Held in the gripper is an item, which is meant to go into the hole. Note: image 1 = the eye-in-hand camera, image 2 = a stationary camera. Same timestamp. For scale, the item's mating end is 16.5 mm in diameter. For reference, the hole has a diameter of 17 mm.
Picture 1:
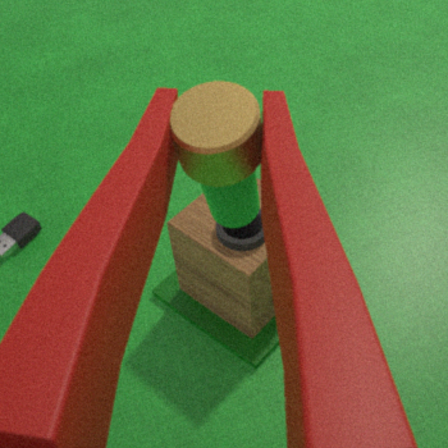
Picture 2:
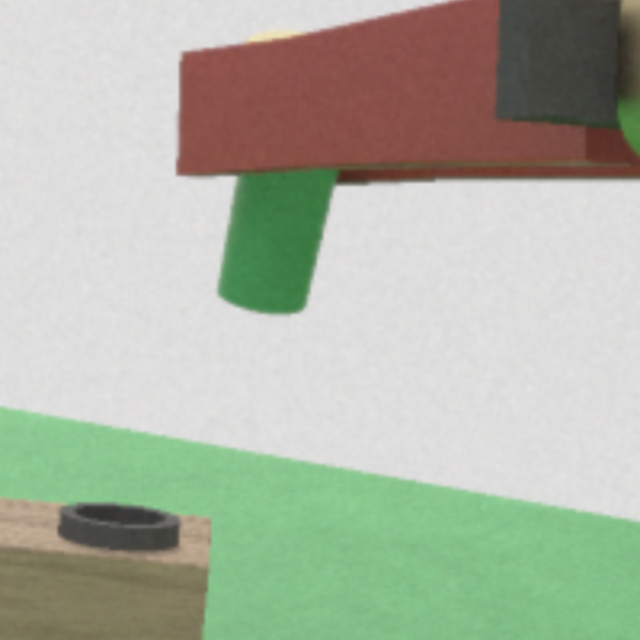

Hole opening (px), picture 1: [242, 223]
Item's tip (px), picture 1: [234, 205]
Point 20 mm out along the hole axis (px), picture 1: [240, 188]
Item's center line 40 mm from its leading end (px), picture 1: [215, 124]
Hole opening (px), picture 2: [120, 514]
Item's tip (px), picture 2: [261, 297]
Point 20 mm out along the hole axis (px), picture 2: [129, 408]
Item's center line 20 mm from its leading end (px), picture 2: [283, 188]
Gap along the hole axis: 46 mm
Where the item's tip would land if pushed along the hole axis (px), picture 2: [235, 555]
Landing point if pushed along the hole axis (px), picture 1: [240, 291]

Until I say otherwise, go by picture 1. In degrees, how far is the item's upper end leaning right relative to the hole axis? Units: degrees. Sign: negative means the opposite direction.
-5

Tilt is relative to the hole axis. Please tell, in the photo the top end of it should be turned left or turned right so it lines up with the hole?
right

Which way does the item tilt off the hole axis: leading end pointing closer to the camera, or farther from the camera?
Farther

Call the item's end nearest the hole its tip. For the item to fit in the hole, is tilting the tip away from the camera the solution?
No

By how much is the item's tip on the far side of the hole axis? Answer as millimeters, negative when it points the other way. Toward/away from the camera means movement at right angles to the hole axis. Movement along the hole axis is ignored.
-34

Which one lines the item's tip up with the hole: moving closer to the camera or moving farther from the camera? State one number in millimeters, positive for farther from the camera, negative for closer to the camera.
34
